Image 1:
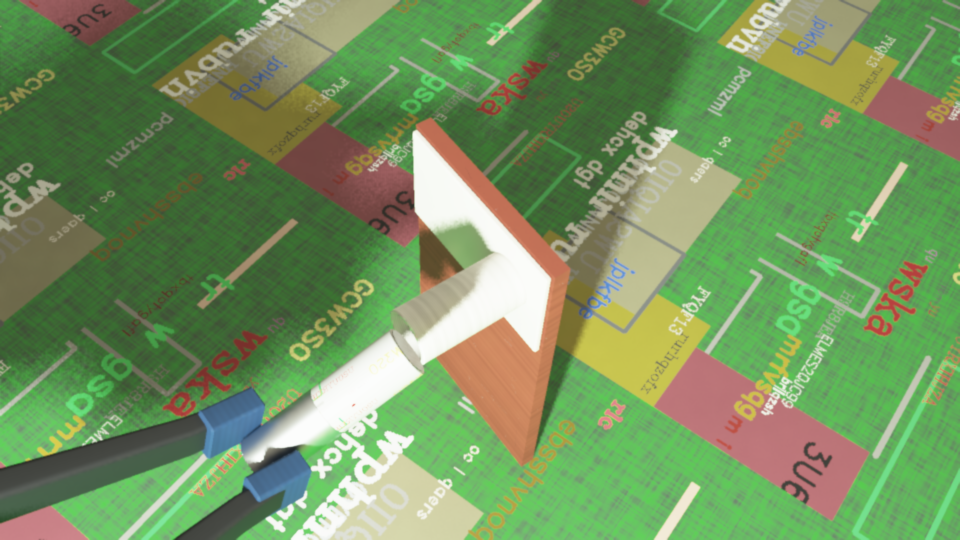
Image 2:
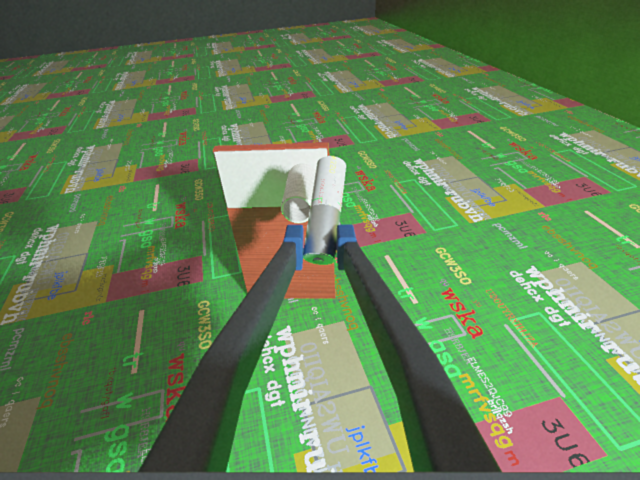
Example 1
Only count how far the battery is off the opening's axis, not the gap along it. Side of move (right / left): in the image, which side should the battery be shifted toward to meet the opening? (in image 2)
Left

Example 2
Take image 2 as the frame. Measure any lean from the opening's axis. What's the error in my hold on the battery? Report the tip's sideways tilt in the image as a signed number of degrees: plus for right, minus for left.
2°

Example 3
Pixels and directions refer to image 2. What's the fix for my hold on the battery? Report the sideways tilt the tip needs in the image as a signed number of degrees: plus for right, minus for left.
-2°

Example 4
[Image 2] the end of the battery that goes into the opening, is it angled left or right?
right

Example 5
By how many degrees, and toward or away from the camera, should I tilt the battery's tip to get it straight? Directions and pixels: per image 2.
27 degrees, away from the camera.

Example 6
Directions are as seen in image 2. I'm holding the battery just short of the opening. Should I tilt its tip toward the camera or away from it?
Away from the camera.

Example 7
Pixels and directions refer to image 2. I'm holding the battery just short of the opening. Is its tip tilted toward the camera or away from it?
Toward the camera.

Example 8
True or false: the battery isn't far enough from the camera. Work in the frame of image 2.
True

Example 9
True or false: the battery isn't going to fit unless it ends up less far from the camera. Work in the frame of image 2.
False

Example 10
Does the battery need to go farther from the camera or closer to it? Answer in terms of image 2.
Farther from the camera, by 38 mm.
